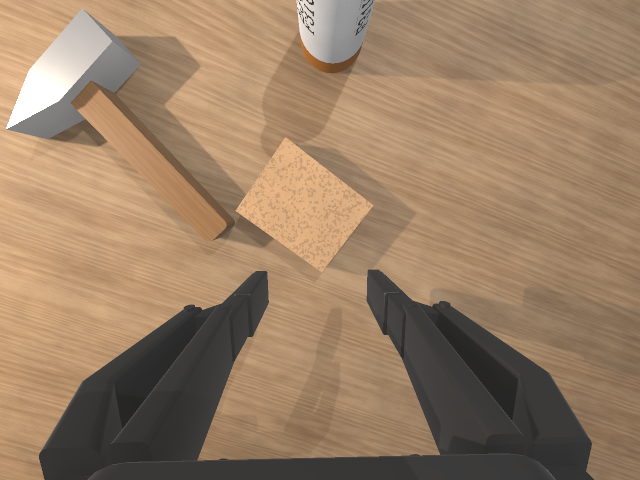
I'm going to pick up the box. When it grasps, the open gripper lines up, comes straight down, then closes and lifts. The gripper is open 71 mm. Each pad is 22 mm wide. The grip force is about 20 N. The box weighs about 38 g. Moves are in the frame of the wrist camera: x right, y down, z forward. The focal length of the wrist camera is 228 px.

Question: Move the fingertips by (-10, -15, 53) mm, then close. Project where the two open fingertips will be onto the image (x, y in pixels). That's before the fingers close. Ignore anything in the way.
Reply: (270, 260) and (345, 259)

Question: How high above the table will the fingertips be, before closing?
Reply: 14 mm

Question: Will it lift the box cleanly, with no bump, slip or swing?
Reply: No

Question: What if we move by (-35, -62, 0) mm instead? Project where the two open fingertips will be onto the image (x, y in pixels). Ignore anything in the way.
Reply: (218, 201) and (317, 200)

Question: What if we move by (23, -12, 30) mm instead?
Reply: (302, 266) and (385, 265)
